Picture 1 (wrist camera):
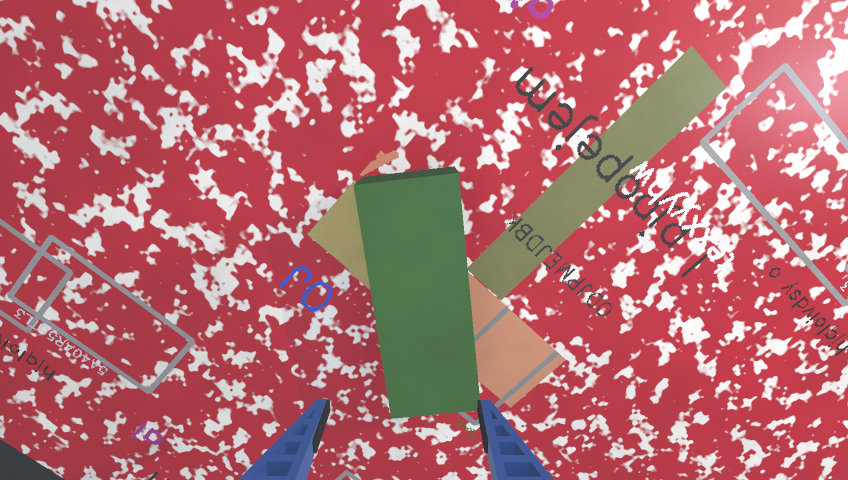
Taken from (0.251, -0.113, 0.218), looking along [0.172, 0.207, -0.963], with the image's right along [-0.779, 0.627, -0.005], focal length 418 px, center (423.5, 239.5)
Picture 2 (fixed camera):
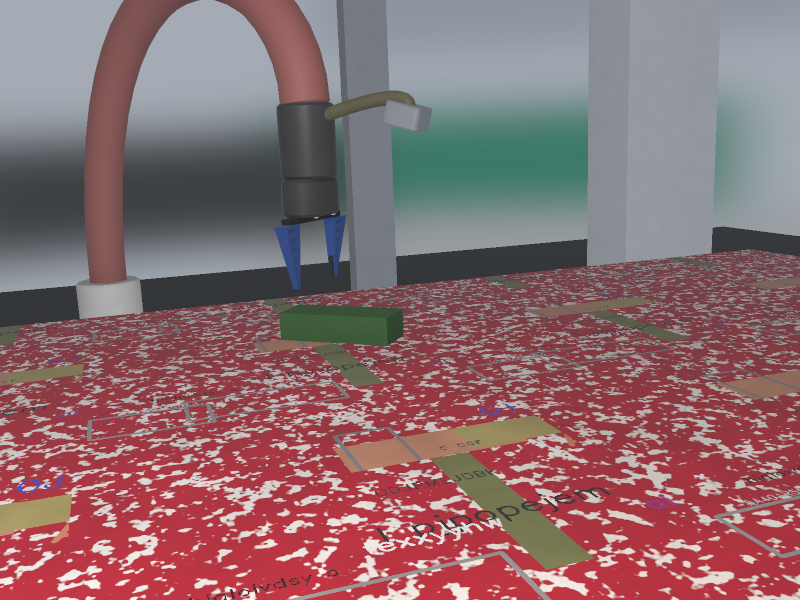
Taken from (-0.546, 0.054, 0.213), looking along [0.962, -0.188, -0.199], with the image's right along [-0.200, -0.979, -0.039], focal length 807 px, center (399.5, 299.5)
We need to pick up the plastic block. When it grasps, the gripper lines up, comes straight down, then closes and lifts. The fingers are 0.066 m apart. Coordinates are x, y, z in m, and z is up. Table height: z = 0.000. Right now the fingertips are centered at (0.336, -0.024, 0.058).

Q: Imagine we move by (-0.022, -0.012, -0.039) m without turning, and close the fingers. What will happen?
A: It's held firmly, and lifts cleanly.

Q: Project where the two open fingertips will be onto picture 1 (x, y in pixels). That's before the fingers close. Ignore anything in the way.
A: (361, 319) and (488, 319)

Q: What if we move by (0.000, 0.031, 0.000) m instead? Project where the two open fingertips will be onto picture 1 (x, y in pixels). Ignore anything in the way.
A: (375, 449) and (517, 450)

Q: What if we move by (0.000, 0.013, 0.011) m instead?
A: (344, 442) and (498, 442)

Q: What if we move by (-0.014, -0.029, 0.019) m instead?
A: (294, 367) and (466, 368)

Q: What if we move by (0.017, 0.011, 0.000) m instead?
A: (318, 440) and (461, 441)

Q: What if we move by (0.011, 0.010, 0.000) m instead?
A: (327, 433) and (471, 433)

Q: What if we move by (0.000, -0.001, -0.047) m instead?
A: (347, 348) and (465, 348)

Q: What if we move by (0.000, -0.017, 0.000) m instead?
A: (303, 378) and (453, 378)
